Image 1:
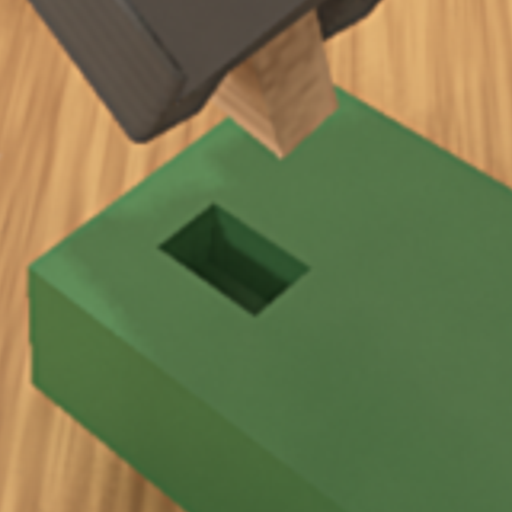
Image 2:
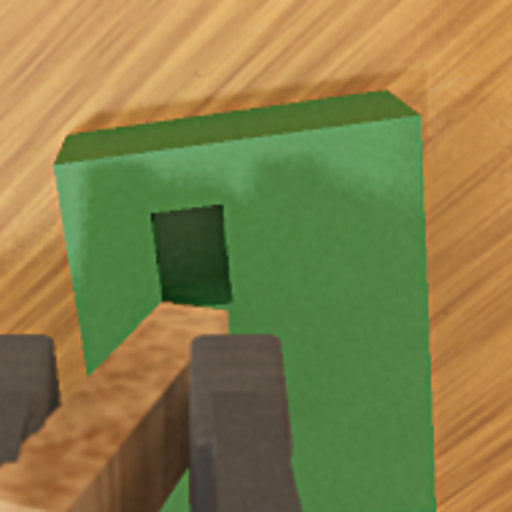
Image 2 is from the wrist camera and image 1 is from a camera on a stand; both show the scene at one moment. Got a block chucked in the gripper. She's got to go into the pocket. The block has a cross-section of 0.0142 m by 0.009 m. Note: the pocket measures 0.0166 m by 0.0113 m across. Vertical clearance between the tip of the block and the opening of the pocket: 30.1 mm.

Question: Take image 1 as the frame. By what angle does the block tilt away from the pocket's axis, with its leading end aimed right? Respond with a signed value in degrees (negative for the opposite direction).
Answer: 13
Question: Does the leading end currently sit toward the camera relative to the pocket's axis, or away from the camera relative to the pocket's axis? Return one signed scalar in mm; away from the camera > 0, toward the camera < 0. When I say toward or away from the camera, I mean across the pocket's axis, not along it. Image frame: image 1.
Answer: -3
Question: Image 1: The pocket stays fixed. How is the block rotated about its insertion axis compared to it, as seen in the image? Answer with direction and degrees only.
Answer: clockwise 7 degrees
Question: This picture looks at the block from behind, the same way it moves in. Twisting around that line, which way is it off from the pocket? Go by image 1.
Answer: Clockwise.
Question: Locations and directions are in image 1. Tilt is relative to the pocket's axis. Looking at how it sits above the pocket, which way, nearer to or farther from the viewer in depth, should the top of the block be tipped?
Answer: Away from the viewer
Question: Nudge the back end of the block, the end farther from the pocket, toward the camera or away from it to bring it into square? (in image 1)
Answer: Away from it
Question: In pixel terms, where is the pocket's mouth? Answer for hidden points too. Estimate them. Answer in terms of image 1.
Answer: [233, 257]
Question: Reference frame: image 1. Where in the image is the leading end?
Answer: [267, 101]
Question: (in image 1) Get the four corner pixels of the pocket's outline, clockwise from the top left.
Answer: [156, 247], [213, 202], [311, 268], [254, 317]
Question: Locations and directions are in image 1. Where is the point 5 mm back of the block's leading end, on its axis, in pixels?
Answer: [260, 77]
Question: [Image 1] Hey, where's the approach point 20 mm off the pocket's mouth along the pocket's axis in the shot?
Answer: [243, 146]
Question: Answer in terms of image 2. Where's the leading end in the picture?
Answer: [195, 354]
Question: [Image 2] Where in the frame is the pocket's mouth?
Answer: [192, 258]
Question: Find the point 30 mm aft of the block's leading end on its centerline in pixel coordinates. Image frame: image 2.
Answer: [107, 465]
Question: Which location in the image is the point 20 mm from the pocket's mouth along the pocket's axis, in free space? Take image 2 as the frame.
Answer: [196, 303]
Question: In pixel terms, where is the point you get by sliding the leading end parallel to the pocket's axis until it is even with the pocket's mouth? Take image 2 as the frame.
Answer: [189, 279]
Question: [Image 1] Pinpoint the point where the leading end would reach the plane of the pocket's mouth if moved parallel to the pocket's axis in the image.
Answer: [250, 275]
